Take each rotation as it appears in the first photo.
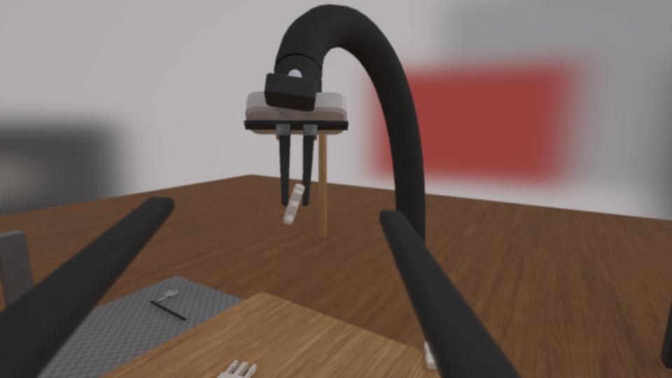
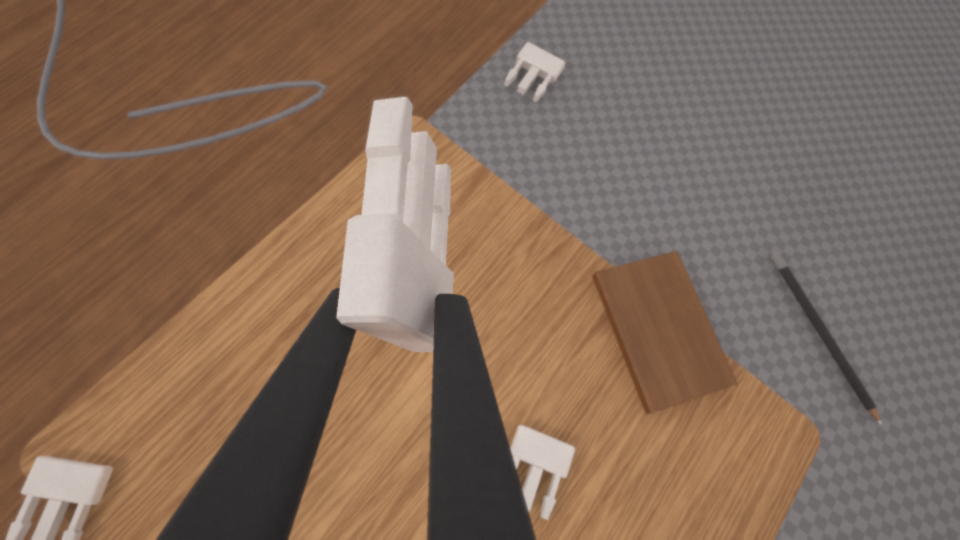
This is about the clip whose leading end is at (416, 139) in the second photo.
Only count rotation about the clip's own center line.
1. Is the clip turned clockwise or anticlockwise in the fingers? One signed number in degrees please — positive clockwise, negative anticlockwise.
20
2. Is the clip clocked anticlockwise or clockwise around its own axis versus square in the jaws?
Clockwise
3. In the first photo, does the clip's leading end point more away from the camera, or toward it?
Toward
